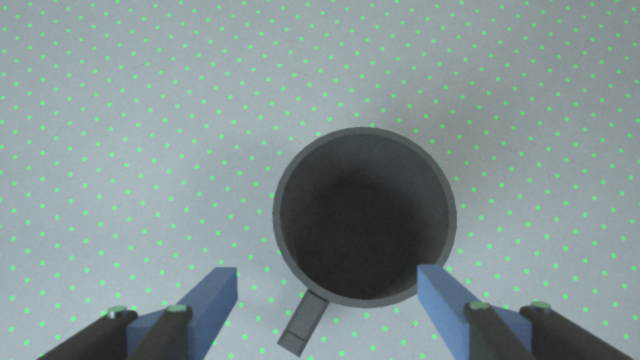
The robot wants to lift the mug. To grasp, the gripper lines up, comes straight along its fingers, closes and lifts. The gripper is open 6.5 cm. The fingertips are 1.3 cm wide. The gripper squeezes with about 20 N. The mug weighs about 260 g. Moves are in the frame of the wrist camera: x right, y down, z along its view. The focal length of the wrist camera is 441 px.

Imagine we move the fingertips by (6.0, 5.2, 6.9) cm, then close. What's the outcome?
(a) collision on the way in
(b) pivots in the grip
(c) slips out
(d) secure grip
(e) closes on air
e

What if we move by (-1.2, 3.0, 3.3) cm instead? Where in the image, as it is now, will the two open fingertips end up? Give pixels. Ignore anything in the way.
(223, 333) and (372, 332)
